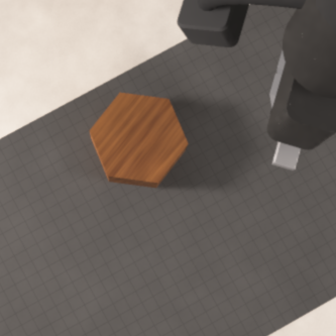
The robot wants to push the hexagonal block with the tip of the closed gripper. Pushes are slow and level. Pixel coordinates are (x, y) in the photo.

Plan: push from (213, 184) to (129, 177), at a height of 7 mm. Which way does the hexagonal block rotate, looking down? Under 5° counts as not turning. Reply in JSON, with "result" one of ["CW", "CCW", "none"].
{"result": "CW"}

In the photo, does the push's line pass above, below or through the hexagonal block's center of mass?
Below it
